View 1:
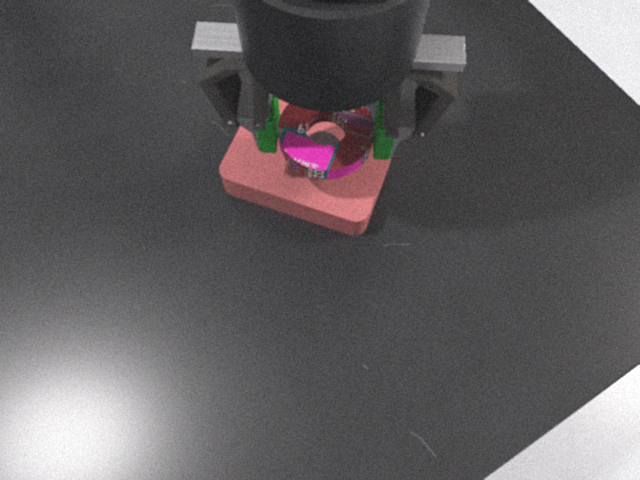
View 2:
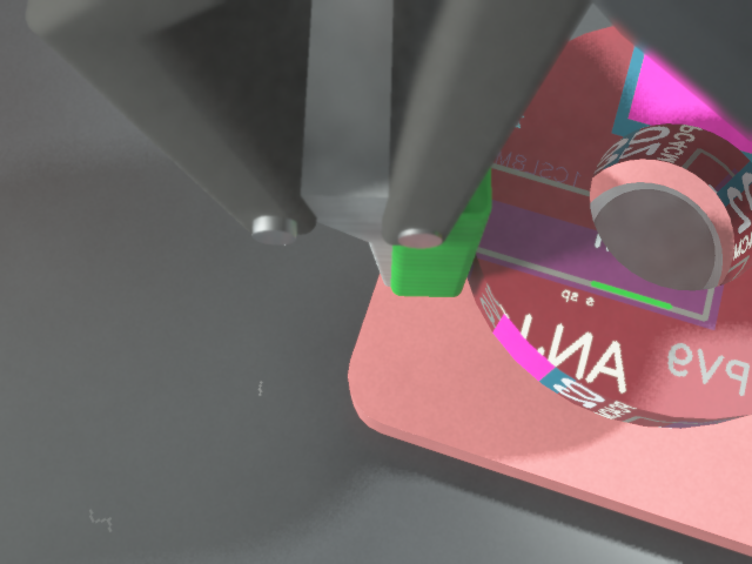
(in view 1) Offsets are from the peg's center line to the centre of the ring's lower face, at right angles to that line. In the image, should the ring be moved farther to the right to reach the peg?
No
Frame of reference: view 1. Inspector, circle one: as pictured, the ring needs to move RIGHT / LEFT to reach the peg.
Left
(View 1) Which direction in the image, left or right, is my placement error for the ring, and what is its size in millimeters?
Right, 2.3 mm
